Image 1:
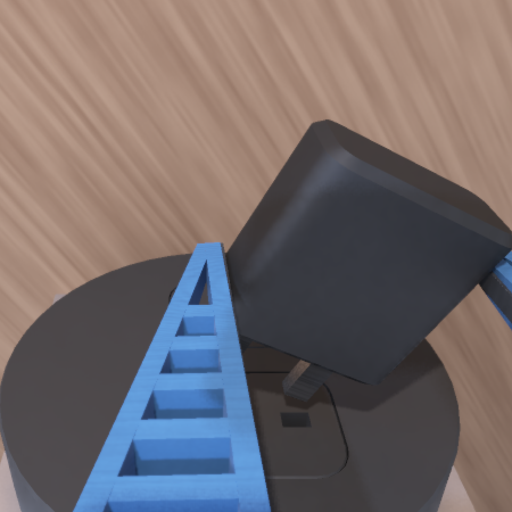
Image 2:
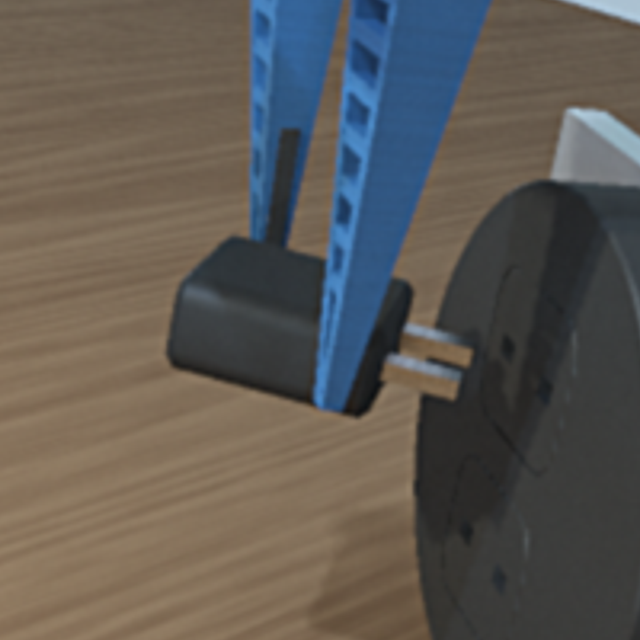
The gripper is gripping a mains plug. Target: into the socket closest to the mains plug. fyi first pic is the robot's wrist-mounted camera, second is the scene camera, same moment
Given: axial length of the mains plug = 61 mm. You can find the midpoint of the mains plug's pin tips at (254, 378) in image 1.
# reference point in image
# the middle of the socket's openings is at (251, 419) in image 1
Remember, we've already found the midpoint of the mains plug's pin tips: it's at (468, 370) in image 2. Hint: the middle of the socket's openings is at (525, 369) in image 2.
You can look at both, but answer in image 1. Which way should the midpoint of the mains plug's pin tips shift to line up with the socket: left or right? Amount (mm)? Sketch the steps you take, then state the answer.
Leading end at (254, 378), socket at (251, 419)
Gap along the axis ≈ 12.9 mm
Pushed straight in, it lands at (252, 417)
Its miss has a component of 0.1 px right
Scale that way ≈ 4.01 px/mm
Offset = 0.1 / 4.01 = 0.0 mm
Final answer: 0.0 mm
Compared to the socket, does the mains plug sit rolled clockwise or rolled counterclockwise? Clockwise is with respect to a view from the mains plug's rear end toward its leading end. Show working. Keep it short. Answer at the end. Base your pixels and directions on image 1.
Across its leading end, its midline runs from (202, 360) to (303, 397)
Matched to the socket, that would run from (202, 358) to (303, 398)
So it's rolled about 2° counterclockwise
Final answer: Counterclockwise
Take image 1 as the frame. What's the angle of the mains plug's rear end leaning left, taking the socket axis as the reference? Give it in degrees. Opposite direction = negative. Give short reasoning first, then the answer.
Leading end at (254, 378)
50 mm back along its center line: (383, 218)
If it were straight, that would be at (266, 190)
The difference has a component of 121.0 px right
At about 5.19 px/mm, that's 121.0 / 5.19 = 23.3 mm
Its rear end leans asin(23.3 / 50) = 28° that way, so its leading end points left
Final answer: -28
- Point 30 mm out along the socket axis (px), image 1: (257, 325)
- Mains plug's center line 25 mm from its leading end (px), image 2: (354, 339)
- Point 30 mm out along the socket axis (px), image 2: (393, 363)
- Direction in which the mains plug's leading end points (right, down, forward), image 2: [0.95, 0.27, -0.12]
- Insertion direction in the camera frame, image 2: [0.96, 0.01, 0.29]
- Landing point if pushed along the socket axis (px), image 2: (524, 372)
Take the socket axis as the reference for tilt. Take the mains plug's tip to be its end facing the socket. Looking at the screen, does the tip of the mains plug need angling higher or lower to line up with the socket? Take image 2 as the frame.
Higher
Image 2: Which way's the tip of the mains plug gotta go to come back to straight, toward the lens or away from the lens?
Away
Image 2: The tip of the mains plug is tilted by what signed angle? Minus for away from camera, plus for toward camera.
+25°
